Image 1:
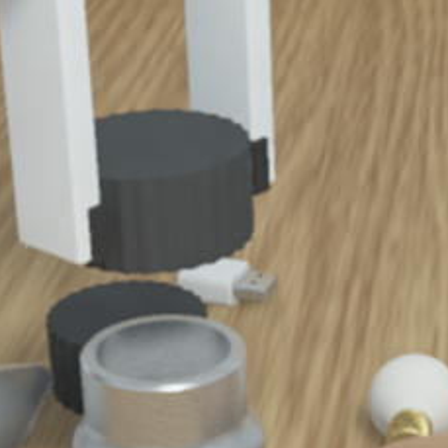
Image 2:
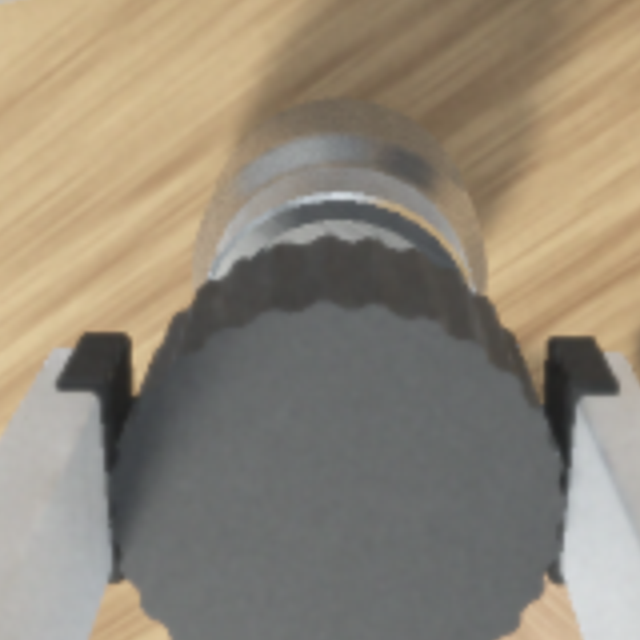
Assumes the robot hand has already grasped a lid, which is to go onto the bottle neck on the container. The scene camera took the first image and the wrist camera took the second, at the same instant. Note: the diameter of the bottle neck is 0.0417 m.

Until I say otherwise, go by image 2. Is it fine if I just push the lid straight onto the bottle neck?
Yes. It's lined up and straight, so push it straight on.
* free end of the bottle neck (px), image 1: [163, 349]
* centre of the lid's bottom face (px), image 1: [155, 234]
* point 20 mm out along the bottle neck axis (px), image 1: [158, 276]
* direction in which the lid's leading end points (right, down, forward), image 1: [0.06, 0.90, 0.43]
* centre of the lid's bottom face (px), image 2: [338, 424]
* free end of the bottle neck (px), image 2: [339, 333]
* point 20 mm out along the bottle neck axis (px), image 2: [339, 387]
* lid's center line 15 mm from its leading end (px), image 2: [338, 481]
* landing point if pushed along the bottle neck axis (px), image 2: [339, 333]
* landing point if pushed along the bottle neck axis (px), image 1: [163, 349]
